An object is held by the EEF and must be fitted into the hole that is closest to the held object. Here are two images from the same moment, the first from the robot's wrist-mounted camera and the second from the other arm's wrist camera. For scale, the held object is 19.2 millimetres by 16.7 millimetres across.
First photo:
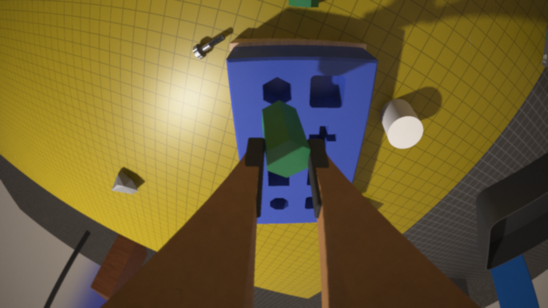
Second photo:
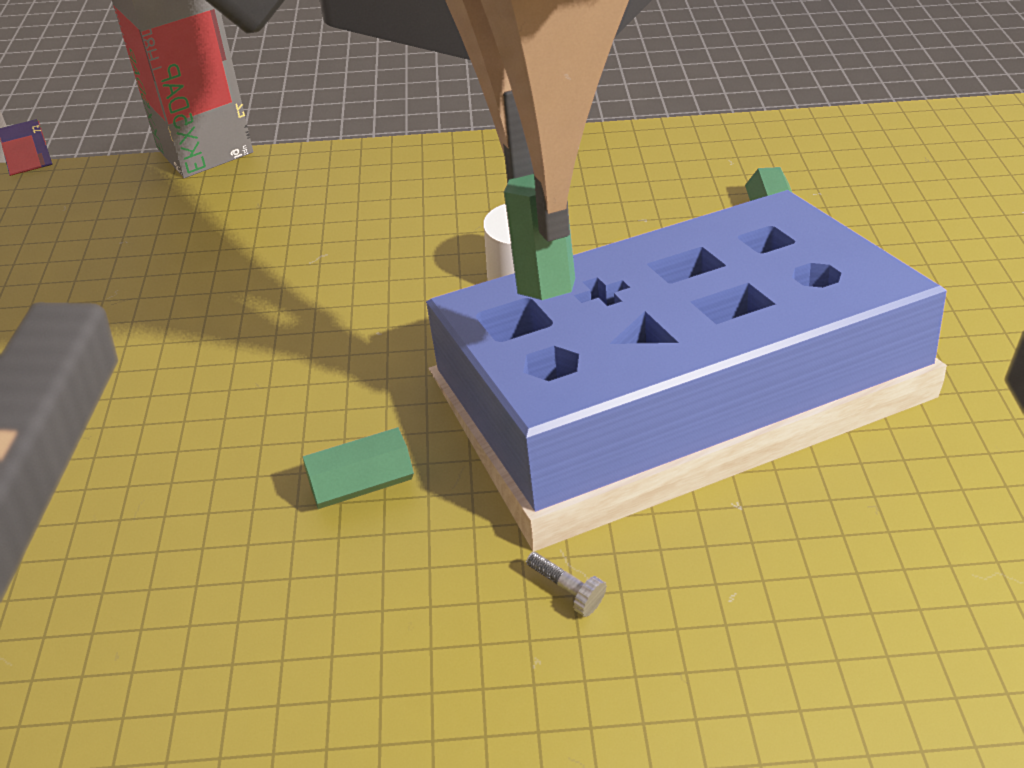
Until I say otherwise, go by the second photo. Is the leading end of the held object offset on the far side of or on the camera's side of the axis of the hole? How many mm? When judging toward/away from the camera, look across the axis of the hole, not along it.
1 mm to the far side
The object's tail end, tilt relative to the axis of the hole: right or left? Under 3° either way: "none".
none
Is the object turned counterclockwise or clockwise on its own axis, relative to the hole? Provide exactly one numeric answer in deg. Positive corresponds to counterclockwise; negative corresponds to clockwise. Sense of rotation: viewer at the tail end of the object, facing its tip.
-2.5
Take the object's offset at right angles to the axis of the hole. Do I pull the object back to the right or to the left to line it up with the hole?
left
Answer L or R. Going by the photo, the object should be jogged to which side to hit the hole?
L
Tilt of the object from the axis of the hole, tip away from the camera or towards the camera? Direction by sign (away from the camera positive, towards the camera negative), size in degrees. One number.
-5.3
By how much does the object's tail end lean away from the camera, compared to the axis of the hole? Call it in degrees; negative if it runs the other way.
5.3
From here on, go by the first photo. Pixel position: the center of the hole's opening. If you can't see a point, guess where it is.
x=277, y=92
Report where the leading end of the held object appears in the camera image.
x=278, y=117
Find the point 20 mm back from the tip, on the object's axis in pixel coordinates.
x=283, y=140
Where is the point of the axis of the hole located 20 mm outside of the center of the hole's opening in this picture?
x=277, y=107
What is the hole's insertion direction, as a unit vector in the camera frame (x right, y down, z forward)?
[0.00, -0.62, 0.78]
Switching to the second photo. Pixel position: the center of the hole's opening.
x=551, y=363
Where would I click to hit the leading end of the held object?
x=546, y=286
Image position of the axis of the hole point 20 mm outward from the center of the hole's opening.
x=546, y=310
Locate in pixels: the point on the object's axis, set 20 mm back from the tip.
x=539, y=225
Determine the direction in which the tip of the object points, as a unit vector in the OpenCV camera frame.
[0.12, 0.85, 0.51]
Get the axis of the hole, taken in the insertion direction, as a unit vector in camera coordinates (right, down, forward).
[0.10, 0.80, 0.59]
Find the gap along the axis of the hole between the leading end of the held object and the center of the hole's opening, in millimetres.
28
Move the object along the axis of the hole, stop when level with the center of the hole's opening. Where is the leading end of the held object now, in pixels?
x=553, y=361
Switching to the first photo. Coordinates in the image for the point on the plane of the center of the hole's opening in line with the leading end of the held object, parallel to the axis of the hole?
x=277, y=93
